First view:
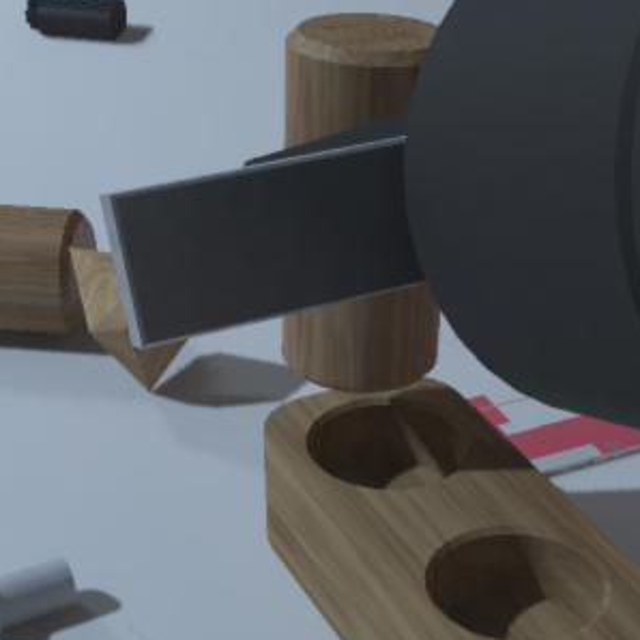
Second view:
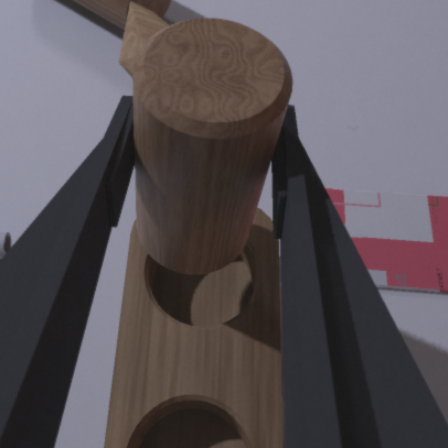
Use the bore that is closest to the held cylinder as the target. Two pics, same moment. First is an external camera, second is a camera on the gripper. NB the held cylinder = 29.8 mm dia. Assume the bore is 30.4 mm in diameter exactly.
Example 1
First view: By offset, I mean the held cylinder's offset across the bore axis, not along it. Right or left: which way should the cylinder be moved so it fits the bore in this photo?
right
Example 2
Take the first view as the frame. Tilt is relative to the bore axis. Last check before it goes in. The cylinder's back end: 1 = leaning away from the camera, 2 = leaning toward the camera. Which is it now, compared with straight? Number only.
1
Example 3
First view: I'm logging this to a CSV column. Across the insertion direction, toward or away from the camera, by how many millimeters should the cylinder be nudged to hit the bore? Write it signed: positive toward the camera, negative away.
5.0
